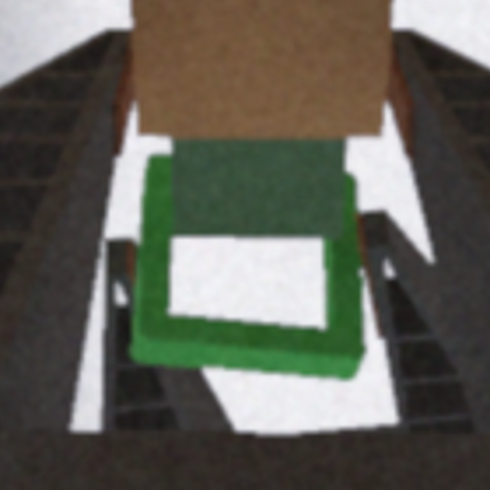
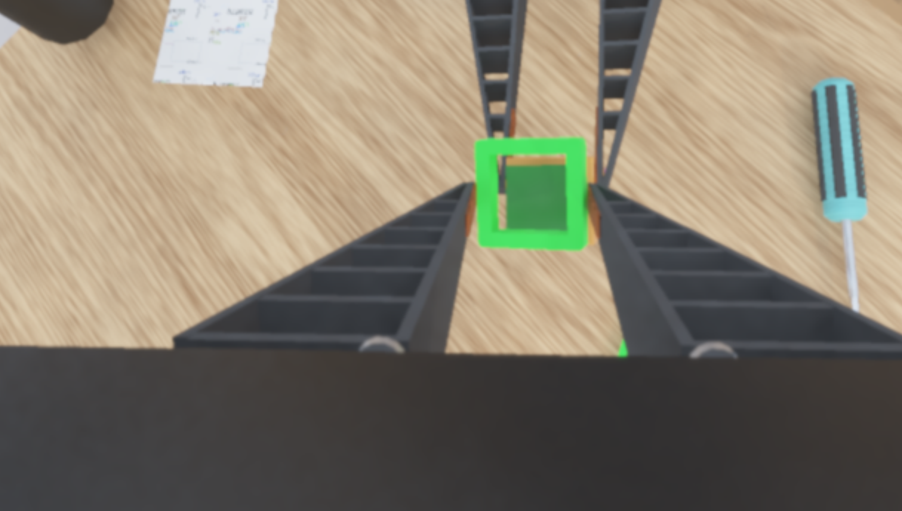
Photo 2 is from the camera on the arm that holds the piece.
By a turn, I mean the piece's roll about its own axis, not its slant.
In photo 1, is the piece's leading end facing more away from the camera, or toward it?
toward
